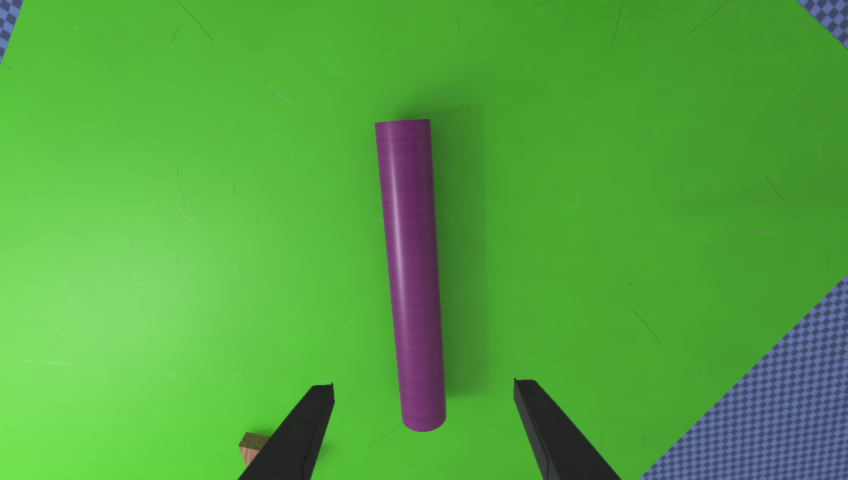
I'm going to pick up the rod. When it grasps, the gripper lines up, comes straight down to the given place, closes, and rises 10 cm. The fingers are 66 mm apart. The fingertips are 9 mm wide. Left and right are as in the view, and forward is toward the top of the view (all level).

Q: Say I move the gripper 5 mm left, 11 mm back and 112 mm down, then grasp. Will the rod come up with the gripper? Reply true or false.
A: false
